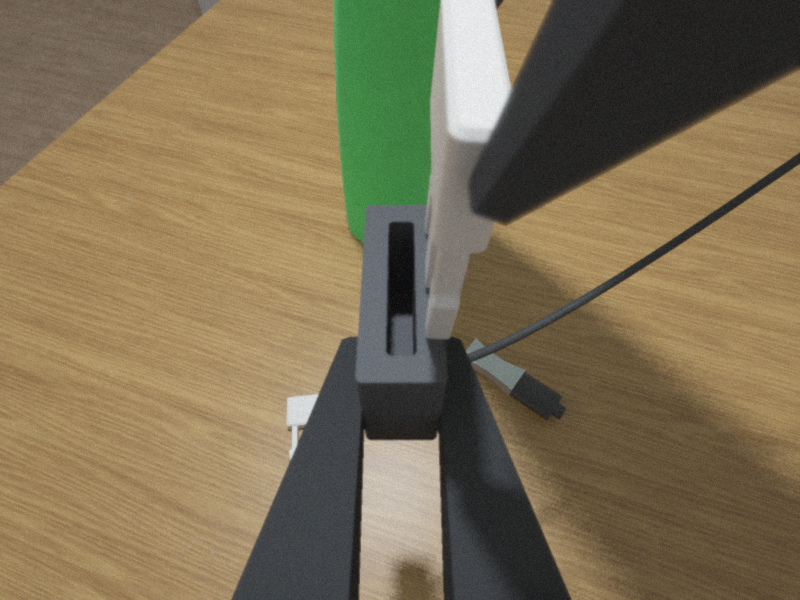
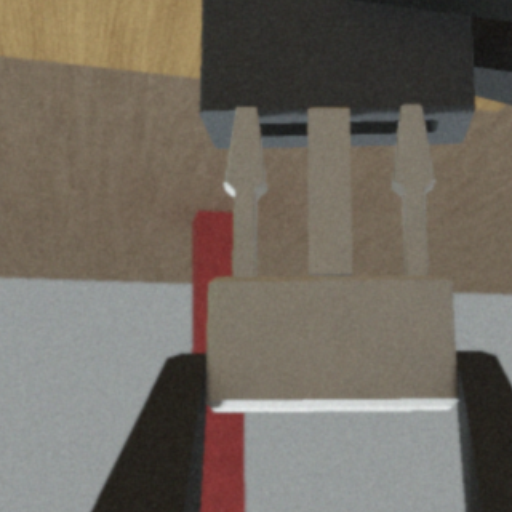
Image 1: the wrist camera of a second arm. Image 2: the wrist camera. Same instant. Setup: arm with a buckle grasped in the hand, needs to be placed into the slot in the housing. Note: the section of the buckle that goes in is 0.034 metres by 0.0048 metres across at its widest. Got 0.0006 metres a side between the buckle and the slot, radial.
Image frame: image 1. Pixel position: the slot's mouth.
[401, 281]
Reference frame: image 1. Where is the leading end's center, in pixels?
[436, 276]
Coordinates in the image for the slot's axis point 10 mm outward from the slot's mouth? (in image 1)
[401, 250]
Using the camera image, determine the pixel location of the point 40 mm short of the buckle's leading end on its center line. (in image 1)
[464, 106]
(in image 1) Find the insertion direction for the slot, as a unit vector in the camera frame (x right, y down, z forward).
[0.00, 0.58, 0.81]
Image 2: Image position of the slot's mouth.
[337, 128]
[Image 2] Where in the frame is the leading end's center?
[328, 112]
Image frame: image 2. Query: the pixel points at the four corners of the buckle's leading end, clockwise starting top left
[235, 107], [422, 104], [419, 117], [238, 120]
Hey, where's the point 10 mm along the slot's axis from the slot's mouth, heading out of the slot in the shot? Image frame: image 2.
[338, 182]
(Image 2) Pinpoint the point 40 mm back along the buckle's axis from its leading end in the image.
[331, 349]
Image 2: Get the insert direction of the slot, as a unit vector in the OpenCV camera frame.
[-0.01, -0.98, 0.18]
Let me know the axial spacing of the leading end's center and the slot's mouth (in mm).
0.3 mm
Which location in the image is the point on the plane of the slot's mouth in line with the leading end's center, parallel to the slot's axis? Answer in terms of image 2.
[328, 111]
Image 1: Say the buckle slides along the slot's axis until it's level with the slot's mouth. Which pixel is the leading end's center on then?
[436, 277]
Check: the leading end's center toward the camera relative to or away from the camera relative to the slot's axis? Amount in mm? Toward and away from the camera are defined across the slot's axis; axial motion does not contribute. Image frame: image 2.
Toward, 7.4 mm
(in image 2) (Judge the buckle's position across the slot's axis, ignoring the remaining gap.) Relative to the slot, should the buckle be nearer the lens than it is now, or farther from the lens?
Farther
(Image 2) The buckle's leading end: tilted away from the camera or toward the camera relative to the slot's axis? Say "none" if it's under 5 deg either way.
none
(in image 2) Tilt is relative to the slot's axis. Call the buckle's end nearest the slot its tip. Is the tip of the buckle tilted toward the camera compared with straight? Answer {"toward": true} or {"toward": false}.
{"toward": false}
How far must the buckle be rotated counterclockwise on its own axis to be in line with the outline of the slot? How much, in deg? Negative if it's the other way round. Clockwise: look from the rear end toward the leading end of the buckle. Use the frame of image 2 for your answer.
1
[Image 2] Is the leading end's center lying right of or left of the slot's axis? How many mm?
Left, 1.5 mm
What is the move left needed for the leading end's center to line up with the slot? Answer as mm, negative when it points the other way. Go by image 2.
-1.5
